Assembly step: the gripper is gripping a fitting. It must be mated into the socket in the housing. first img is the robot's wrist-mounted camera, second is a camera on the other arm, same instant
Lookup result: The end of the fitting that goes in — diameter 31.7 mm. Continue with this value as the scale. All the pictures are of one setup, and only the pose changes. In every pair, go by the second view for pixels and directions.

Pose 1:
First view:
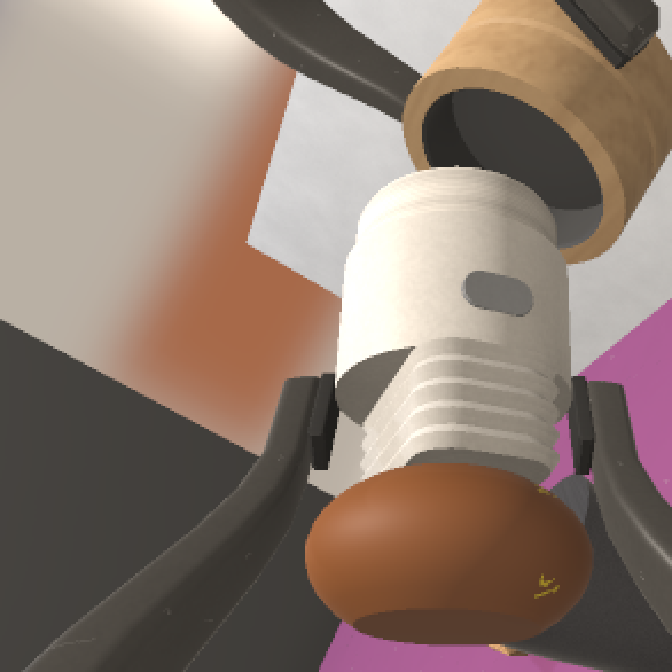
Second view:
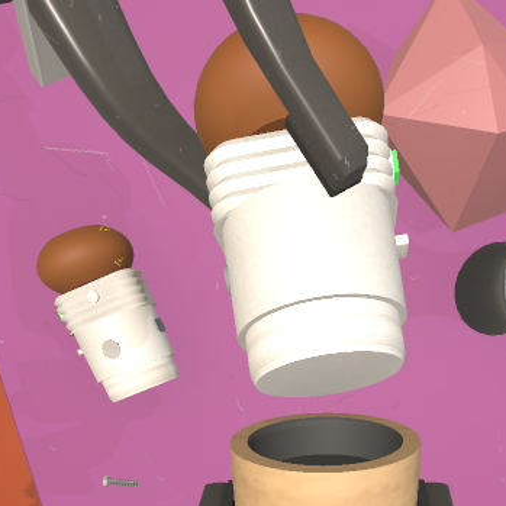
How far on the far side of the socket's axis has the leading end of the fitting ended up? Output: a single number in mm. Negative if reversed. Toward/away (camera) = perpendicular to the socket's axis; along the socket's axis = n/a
-2
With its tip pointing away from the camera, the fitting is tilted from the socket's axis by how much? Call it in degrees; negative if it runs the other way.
-27
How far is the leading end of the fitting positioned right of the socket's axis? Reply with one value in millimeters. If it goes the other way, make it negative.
+1

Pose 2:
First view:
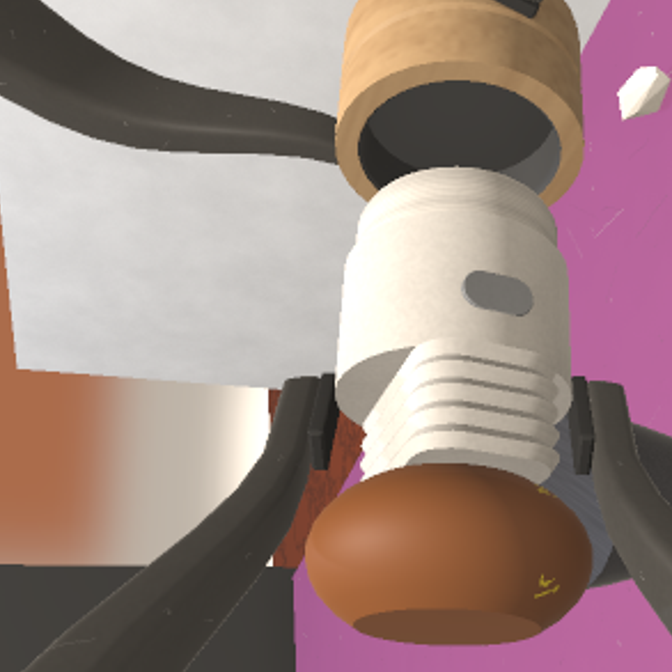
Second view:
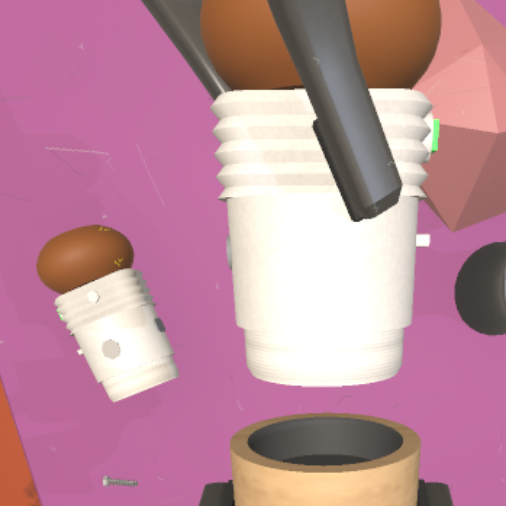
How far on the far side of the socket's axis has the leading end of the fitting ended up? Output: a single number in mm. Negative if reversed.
0
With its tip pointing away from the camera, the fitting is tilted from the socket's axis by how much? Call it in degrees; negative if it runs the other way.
0
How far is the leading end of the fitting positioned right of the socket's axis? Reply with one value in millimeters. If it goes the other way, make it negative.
0

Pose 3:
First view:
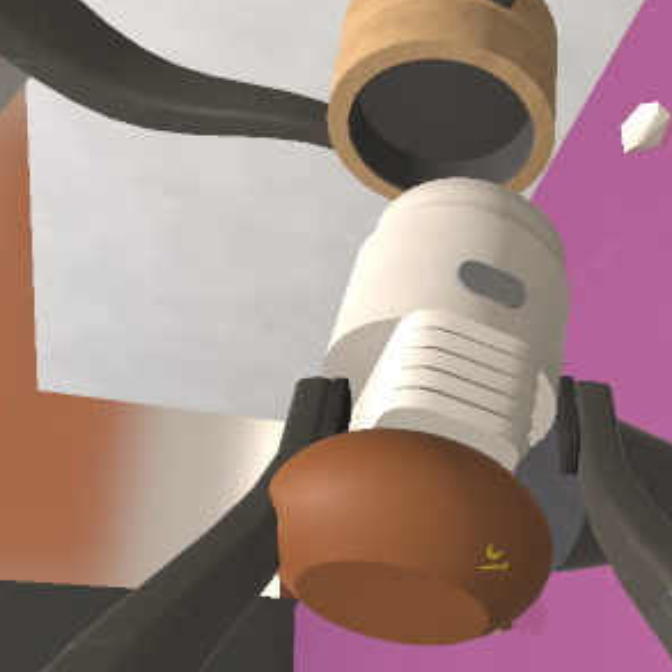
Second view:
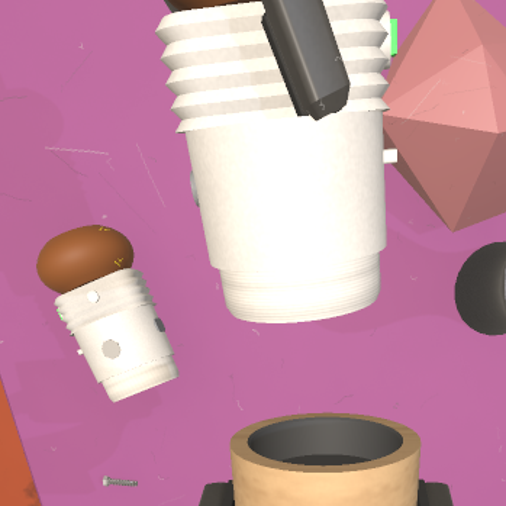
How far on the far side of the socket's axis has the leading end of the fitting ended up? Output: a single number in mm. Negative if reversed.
+6
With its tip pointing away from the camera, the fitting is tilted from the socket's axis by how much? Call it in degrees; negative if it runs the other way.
+8
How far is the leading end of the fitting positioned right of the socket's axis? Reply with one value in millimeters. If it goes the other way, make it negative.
-4

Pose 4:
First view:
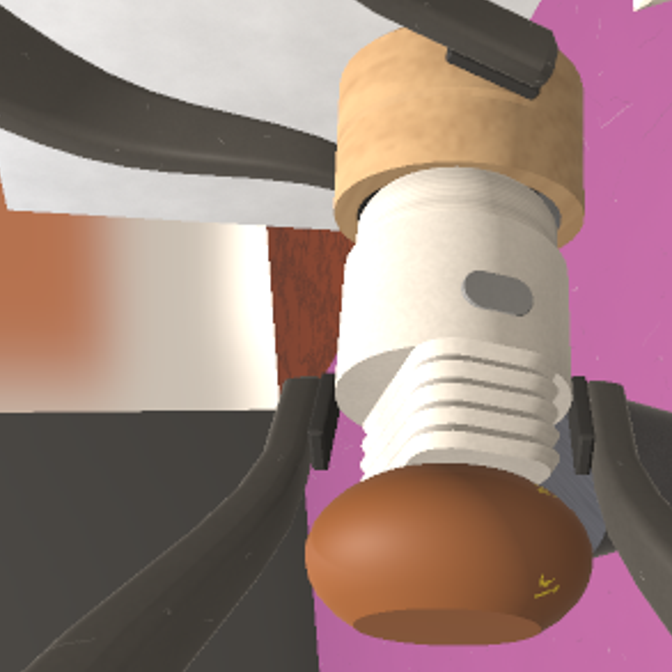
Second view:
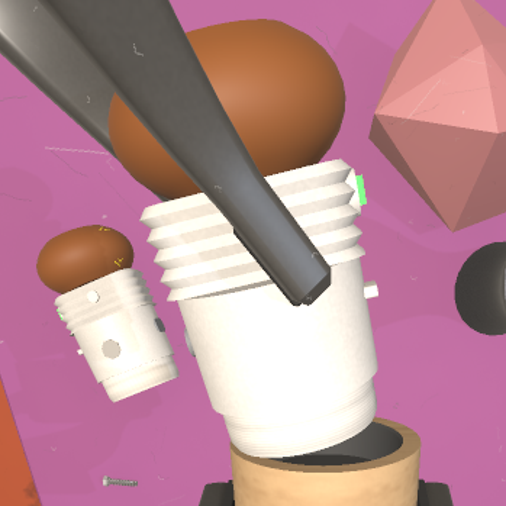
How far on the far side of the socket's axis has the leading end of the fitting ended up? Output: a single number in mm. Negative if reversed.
-2
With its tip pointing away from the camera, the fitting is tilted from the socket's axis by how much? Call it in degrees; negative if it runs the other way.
+4
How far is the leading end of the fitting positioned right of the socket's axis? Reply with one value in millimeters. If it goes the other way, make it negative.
-4

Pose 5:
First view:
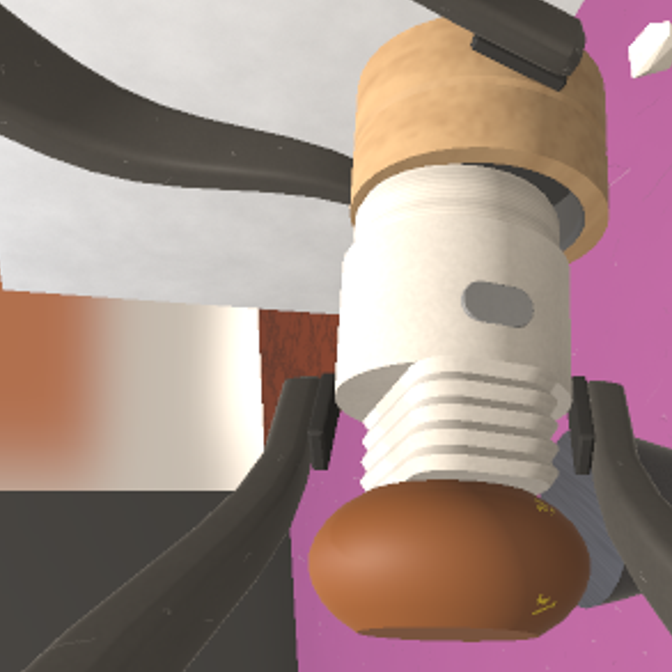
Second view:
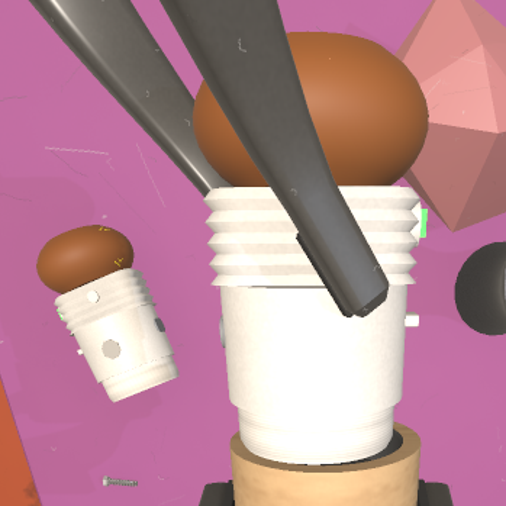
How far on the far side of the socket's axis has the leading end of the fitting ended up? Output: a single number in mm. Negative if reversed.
-4
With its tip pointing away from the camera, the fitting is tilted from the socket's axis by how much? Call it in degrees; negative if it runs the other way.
0
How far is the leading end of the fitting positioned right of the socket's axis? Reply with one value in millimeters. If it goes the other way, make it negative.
-2

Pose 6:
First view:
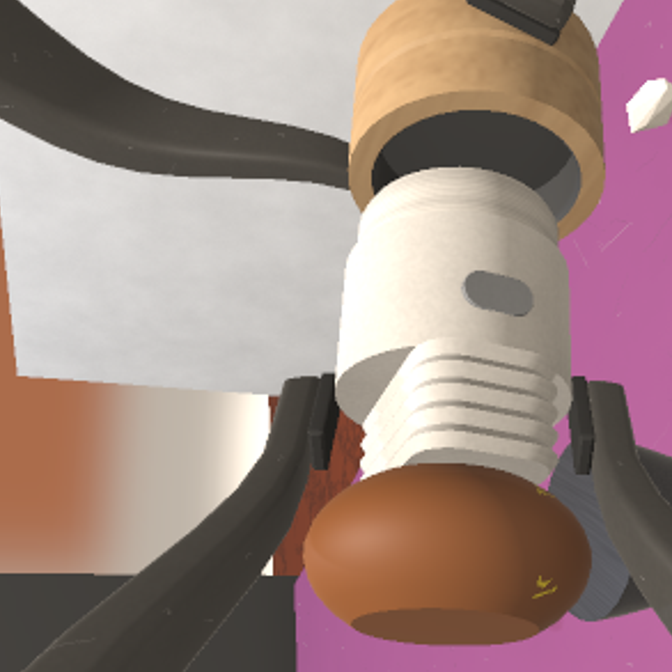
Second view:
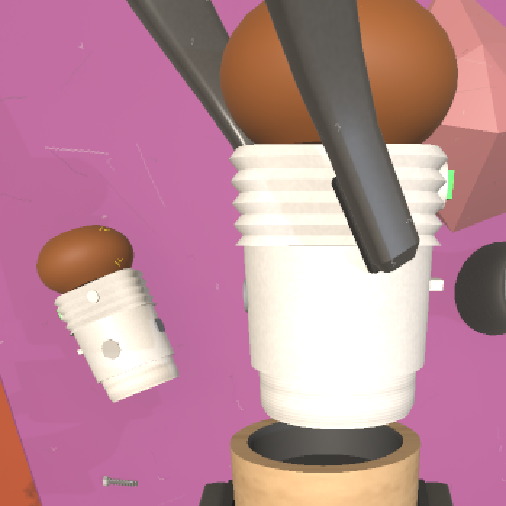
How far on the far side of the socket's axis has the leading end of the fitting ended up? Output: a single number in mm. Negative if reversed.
-2
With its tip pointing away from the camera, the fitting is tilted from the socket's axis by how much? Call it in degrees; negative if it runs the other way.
0
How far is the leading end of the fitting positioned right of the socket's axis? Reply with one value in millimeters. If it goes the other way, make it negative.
+3
